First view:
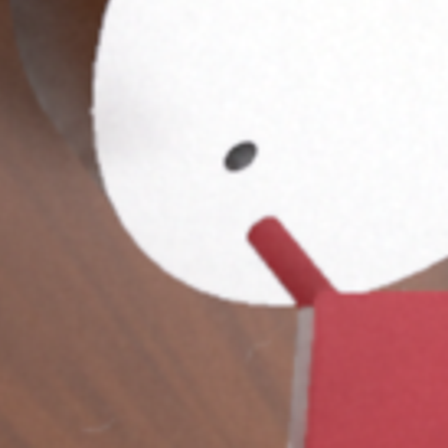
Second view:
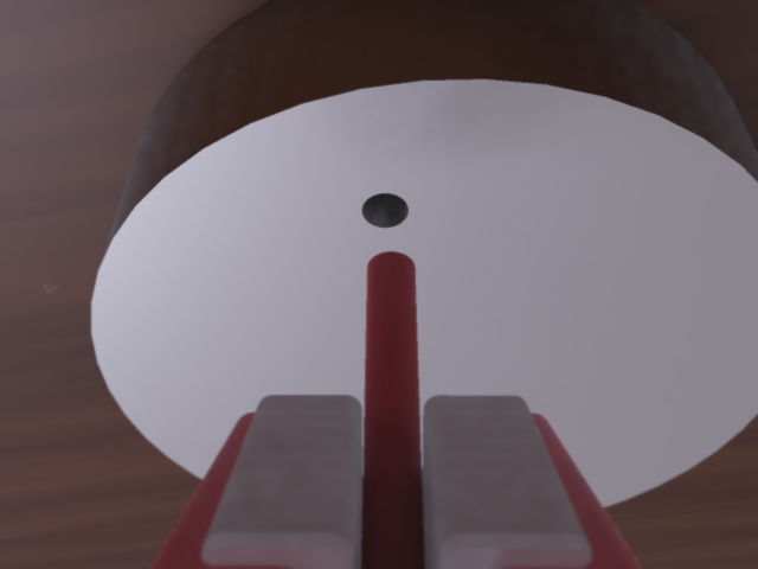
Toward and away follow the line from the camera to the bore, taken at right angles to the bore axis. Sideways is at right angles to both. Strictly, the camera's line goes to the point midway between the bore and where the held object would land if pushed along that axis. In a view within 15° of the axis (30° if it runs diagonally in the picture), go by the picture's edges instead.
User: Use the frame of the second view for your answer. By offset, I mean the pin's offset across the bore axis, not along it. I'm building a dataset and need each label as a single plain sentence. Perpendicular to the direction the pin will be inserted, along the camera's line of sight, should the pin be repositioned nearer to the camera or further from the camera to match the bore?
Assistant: It should be repositioned further from the camera.
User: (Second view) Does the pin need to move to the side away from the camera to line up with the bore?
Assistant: Yes
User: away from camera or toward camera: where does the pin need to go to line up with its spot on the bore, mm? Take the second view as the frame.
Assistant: away from camera, 3.7 mm
